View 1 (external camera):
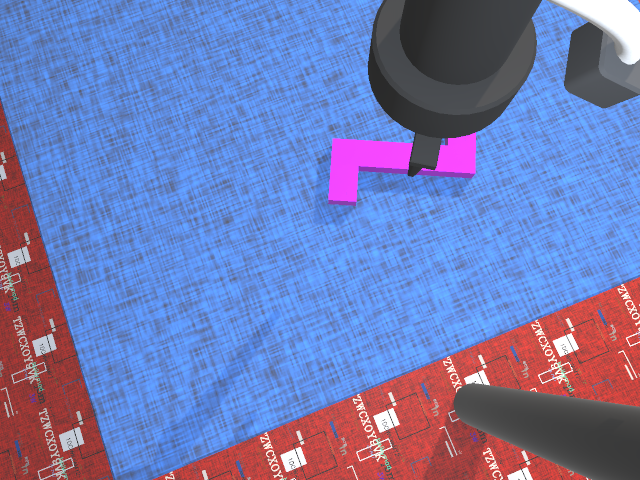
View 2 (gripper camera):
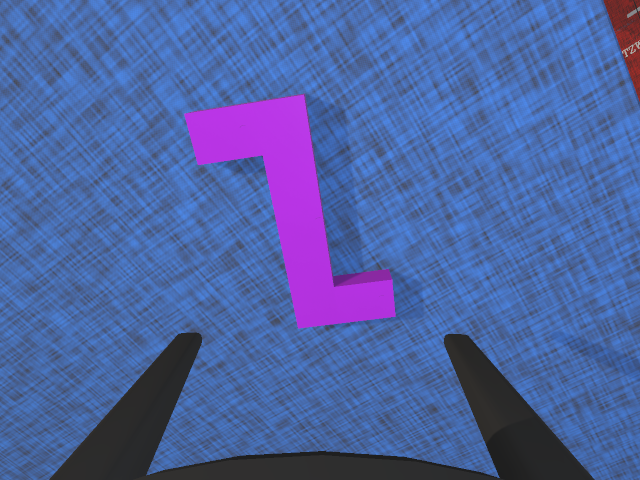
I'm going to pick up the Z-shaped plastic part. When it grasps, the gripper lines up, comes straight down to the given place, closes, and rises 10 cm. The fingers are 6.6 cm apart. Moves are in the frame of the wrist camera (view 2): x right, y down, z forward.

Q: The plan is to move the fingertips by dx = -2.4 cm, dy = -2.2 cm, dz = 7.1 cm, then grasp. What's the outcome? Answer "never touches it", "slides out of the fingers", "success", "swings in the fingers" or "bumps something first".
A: never touches it

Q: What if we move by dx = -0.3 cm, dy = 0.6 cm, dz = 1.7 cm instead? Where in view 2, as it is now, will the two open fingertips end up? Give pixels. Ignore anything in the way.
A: (208, 342) and (417, 343)

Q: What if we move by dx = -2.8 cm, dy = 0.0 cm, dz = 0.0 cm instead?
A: (99, 338) and (341, 339)

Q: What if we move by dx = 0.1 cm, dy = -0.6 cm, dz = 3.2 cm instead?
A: (230, 297) and (417, 298)
